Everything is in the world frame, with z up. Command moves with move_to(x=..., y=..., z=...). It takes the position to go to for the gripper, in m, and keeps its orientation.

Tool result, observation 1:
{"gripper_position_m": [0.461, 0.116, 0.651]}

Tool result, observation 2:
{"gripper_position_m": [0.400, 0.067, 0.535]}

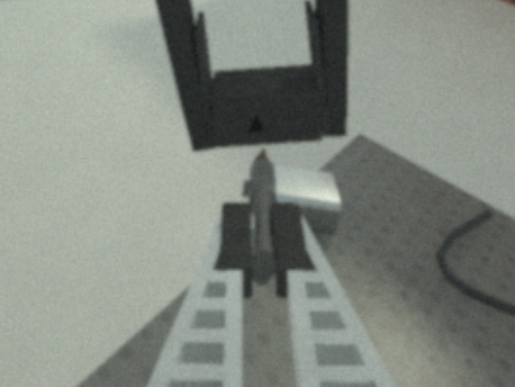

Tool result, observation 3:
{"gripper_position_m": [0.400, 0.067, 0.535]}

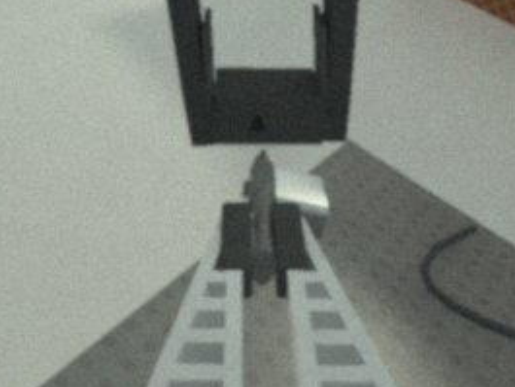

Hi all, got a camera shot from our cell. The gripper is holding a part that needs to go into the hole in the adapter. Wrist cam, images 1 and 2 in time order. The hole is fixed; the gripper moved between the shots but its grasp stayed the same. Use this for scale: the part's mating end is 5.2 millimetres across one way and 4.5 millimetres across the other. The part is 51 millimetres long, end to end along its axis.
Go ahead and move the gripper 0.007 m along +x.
move_to(x=0.407, y=0.067, z=0.535)
